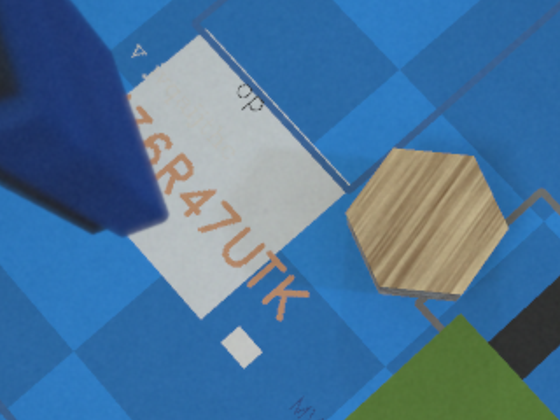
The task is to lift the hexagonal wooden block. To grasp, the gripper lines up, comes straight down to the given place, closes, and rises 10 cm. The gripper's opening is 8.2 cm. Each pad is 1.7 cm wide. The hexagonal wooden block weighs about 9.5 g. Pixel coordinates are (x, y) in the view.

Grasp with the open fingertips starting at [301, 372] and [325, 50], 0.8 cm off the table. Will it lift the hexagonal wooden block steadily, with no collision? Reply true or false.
false
